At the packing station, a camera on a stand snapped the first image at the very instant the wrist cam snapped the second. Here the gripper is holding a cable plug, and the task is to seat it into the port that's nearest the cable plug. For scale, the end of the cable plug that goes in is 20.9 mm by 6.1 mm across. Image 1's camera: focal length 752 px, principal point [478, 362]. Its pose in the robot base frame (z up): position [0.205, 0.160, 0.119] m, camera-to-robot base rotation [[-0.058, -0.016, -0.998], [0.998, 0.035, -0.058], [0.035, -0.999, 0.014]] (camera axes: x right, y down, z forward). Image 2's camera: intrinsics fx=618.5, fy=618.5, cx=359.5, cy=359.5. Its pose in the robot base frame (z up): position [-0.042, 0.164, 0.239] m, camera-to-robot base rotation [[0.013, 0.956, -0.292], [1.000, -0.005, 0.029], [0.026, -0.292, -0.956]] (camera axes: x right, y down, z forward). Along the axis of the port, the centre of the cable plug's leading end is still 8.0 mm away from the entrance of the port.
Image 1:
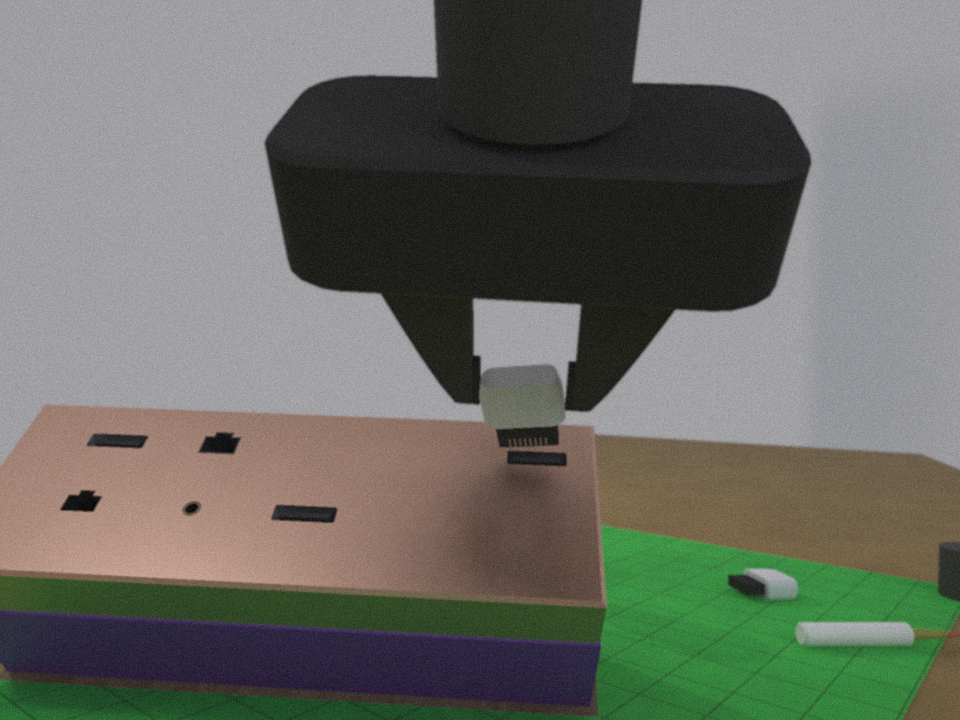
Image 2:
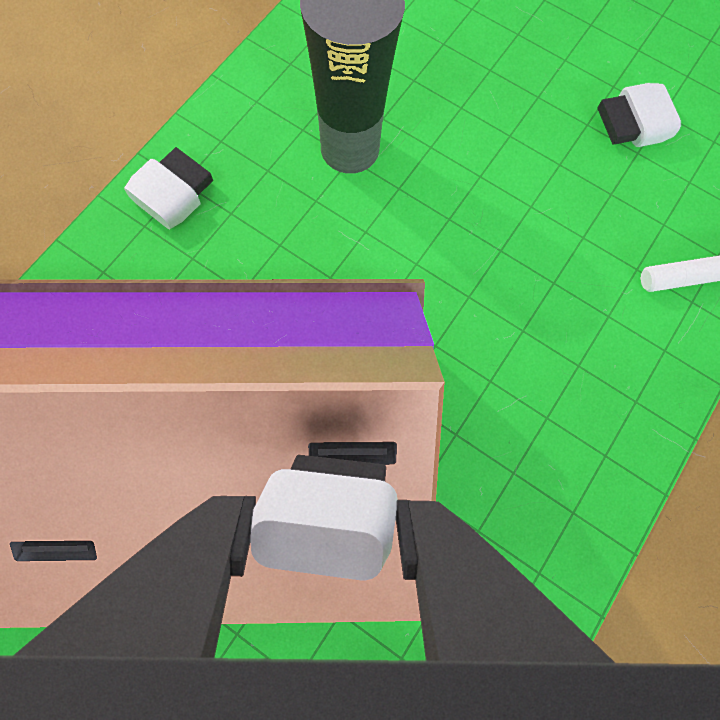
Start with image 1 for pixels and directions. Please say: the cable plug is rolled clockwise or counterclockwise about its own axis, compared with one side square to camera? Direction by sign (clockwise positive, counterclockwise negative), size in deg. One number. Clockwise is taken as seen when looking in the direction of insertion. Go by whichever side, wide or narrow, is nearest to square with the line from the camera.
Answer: 10
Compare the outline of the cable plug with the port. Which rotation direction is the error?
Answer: Clockwise
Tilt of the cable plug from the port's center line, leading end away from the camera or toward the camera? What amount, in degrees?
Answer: Toward, 4°
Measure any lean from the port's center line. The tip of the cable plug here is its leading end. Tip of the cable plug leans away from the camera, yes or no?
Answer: No
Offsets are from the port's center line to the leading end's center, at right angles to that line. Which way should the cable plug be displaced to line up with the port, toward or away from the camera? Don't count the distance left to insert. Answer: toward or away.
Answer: toward
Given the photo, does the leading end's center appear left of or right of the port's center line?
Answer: Left
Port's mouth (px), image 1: [536, 458]
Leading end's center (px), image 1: [529, 441]
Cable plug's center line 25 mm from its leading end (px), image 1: [519, 385]
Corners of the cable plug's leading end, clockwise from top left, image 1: [500, 436], [559, 433], [558, 445], [499, 448]
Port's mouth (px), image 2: [352, 453]
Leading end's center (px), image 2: [340, 470]
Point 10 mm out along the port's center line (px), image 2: [353, 478]
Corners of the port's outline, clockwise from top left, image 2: [308, 442], [397, 441], [396, 464], [308, 465]
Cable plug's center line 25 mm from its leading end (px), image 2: [319, 537]
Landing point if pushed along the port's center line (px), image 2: [340, 451]
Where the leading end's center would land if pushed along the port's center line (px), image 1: [528, 456]
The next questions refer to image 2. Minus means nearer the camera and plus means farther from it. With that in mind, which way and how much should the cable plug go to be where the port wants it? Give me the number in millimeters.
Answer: +1 mm
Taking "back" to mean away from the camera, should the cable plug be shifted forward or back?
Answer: back
